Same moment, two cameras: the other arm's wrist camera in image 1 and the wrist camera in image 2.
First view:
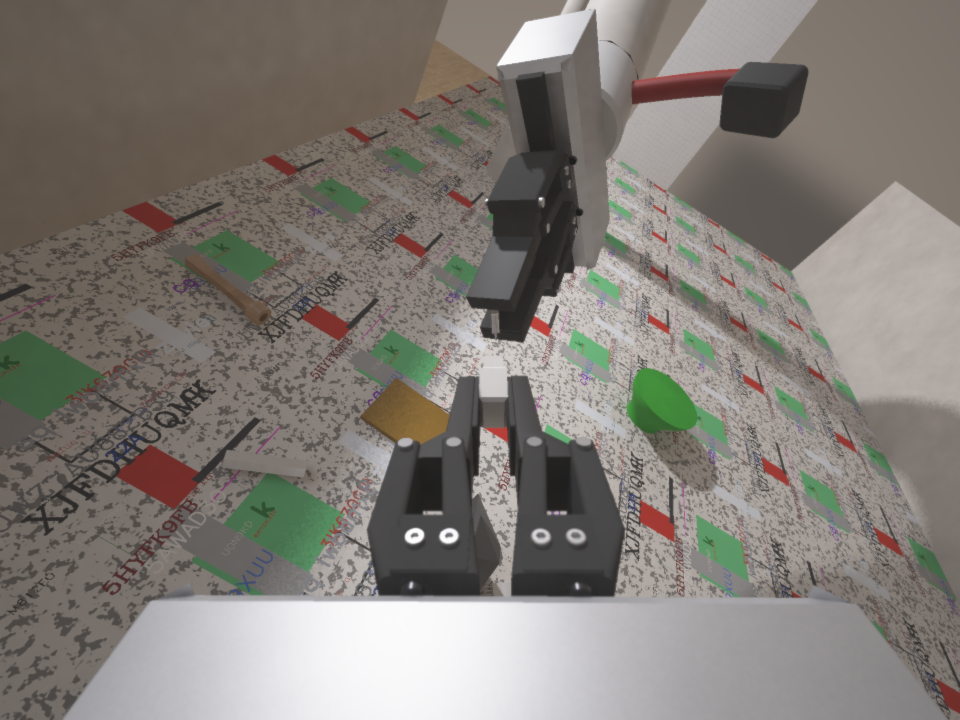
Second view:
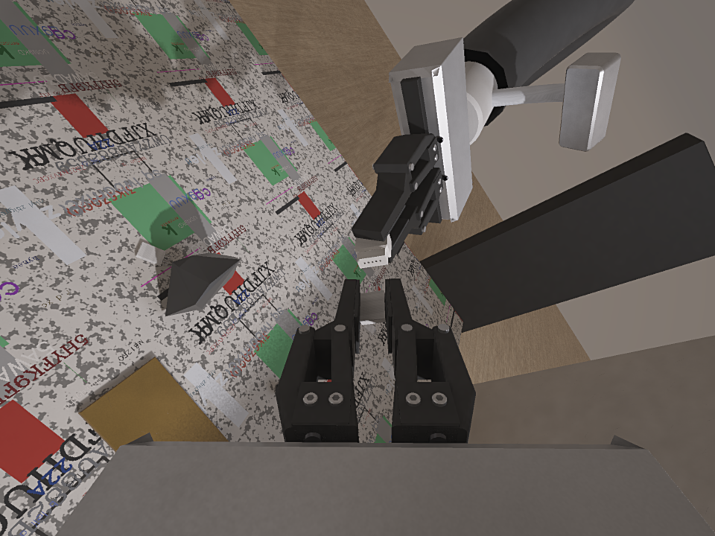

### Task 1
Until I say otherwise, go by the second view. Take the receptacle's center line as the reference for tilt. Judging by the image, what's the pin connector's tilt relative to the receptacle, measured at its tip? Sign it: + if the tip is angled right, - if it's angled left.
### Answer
-3.8°
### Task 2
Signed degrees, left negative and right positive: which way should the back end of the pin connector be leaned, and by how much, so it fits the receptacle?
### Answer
-3.8°
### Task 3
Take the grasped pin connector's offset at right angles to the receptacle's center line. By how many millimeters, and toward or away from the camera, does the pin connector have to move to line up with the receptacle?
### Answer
2 mm away from the camera.
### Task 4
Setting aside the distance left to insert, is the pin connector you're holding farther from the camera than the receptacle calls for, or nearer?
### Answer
Nearer
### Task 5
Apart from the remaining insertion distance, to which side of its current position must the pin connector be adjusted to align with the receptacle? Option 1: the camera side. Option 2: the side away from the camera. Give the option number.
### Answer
2
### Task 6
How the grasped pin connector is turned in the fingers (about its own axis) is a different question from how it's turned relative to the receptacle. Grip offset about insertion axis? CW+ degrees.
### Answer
-12.2°
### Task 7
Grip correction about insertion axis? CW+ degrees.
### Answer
+12.2°
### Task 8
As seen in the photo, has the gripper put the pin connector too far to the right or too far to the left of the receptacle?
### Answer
It has put it too far to the right.
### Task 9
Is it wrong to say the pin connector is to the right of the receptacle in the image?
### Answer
No
